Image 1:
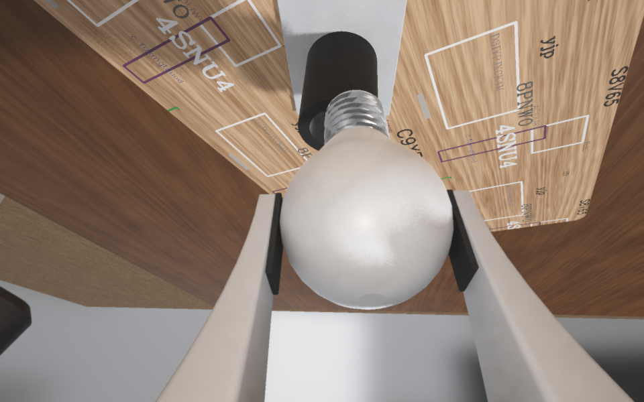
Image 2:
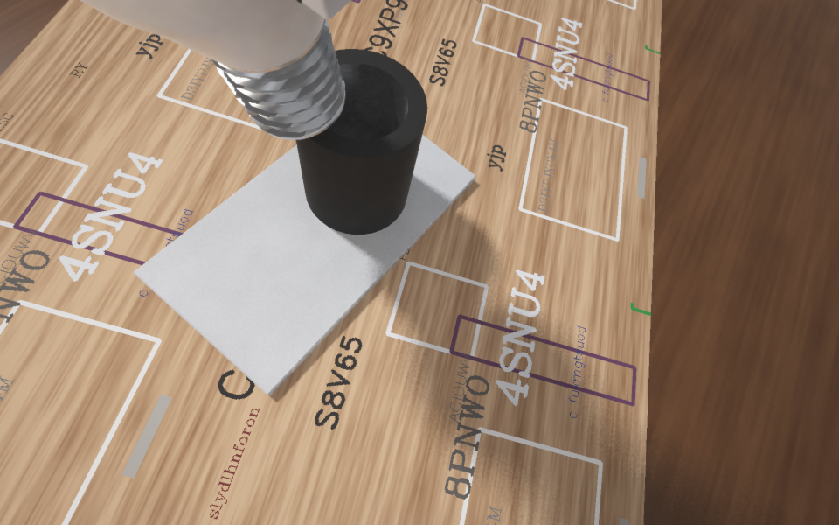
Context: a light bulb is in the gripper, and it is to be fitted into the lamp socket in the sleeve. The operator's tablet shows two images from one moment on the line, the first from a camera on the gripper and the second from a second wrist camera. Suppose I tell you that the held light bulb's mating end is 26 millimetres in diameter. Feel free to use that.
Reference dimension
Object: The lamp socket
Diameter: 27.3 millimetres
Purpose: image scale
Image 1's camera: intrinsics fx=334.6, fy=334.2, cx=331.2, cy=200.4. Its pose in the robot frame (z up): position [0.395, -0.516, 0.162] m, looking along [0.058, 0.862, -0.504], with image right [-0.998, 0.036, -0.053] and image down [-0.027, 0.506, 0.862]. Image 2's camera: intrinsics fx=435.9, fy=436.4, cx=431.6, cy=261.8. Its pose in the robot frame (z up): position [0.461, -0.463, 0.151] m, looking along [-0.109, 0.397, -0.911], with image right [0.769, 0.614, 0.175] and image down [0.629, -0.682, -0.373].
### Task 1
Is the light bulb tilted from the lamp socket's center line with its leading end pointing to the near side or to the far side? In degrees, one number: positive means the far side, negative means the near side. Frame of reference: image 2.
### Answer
4.9

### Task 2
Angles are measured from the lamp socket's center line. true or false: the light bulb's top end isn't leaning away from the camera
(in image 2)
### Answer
true

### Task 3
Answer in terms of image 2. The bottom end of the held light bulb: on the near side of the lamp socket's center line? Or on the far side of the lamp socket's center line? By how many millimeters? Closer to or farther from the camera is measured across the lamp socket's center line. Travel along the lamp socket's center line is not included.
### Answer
5.5 mm to the near side

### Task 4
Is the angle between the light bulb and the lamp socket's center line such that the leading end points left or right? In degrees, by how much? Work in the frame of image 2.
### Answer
10.7° right

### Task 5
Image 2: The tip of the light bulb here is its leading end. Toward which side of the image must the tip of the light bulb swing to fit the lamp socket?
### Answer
Left

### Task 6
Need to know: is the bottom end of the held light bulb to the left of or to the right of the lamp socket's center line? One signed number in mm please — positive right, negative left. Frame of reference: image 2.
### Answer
-16.5

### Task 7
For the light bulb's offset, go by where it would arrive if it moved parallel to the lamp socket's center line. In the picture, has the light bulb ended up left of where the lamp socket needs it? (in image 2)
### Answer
Yes
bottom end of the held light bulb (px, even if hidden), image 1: (354, 115)
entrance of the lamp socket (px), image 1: (338, 129)
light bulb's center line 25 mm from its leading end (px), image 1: (358, 153)
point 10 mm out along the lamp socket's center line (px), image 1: (337, 146)
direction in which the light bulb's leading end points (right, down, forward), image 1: [-0.01, -0.75, 0.66]
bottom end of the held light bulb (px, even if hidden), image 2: (297, 98)
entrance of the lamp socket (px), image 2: (360, 100)
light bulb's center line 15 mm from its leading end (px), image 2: (278, 56)
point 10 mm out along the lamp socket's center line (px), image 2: (361, 73)
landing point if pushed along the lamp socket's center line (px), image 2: (300, 114)
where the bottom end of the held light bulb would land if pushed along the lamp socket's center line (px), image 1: (354, 105)

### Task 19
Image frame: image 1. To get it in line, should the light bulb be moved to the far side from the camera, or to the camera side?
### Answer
To the far side from the camera, 15.9 mm.

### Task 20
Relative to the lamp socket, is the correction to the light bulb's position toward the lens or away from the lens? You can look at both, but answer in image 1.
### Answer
Away from the lens
